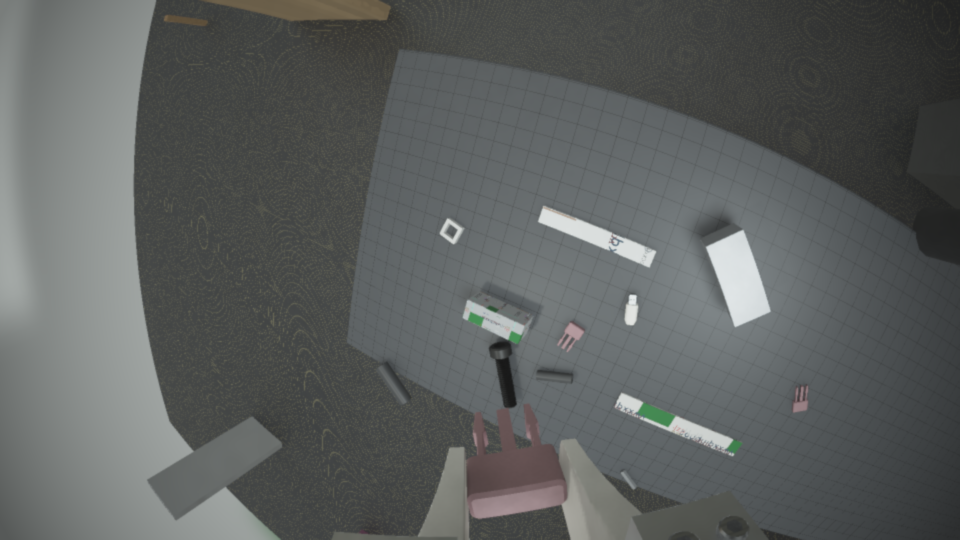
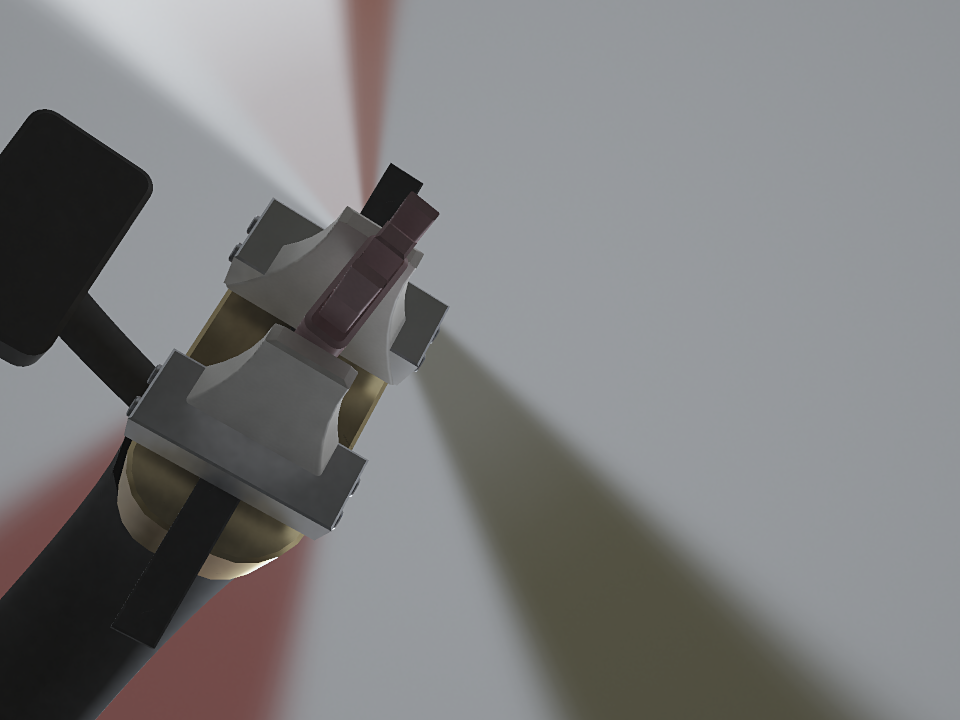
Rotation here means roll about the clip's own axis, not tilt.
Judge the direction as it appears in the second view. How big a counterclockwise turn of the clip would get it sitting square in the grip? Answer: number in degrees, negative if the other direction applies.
7

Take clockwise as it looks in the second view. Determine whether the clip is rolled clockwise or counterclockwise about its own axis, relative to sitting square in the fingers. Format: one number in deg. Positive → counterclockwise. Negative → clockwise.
-7

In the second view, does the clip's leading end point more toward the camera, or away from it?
Toward
